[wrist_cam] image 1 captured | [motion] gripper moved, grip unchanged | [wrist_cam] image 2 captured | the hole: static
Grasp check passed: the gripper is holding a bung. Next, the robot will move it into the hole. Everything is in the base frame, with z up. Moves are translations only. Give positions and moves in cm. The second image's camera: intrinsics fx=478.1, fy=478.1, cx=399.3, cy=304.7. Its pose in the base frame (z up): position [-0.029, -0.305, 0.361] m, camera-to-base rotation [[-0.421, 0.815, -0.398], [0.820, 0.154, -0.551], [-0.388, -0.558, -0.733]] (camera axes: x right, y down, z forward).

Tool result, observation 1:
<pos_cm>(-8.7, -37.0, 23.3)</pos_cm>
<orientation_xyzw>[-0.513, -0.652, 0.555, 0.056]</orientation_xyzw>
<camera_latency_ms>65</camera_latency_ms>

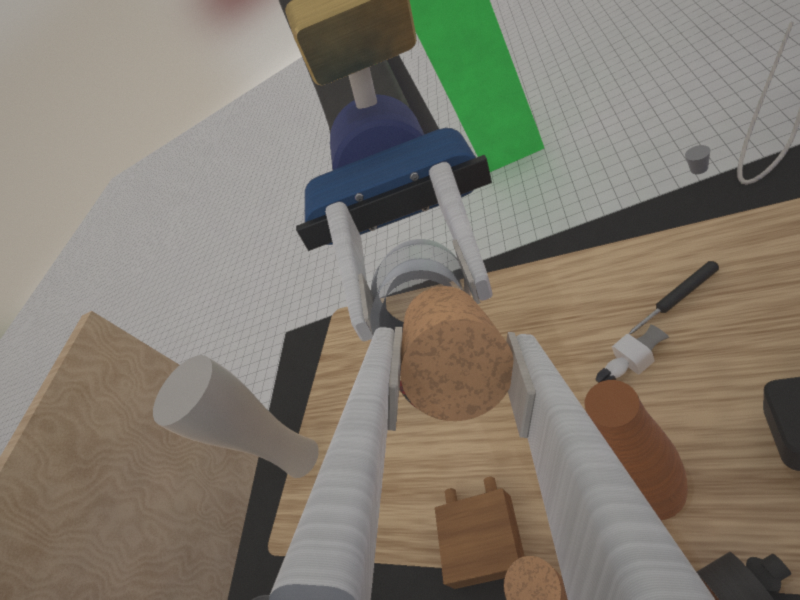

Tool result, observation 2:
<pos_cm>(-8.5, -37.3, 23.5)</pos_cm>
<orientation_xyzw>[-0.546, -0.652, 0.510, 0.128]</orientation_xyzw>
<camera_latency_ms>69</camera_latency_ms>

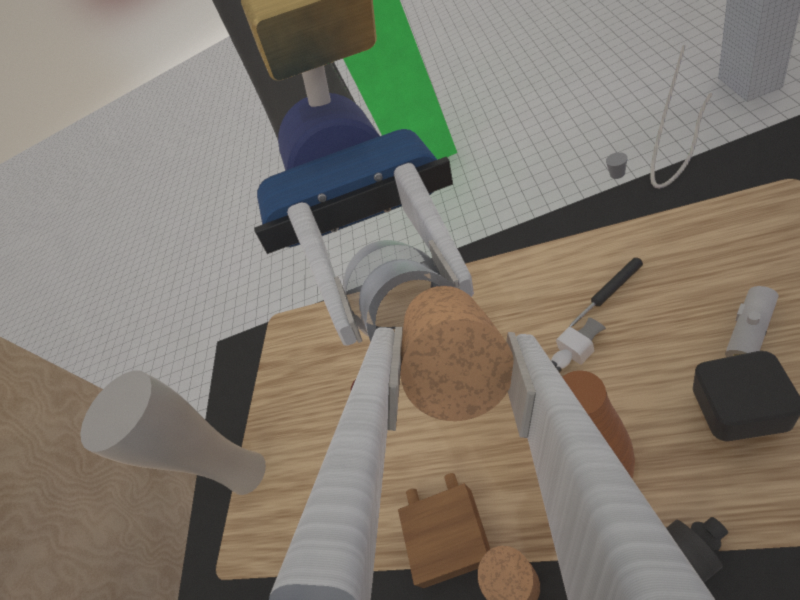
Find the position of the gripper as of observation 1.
(-8.7, -37.0, 23.3)
